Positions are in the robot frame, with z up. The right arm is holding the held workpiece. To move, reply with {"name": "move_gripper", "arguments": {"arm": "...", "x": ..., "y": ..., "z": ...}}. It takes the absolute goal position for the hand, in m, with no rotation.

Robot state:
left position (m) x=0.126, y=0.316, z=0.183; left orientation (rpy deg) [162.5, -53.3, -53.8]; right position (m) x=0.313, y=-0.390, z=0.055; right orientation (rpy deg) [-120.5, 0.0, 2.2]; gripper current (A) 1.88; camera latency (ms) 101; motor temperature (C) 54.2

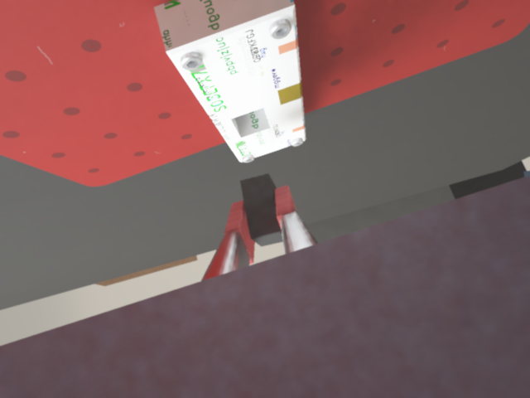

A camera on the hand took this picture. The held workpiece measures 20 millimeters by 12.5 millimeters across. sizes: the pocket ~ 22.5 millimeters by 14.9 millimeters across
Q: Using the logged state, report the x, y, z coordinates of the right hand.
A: x=0.313, y=-0.390, z=0.055
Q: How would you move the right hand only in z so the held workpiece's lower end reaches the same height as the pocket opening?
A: {"name": "move_gripper", "arguments": {"arm": "right", "x": 0.313, "y": -0.390, "z": 0.028}}
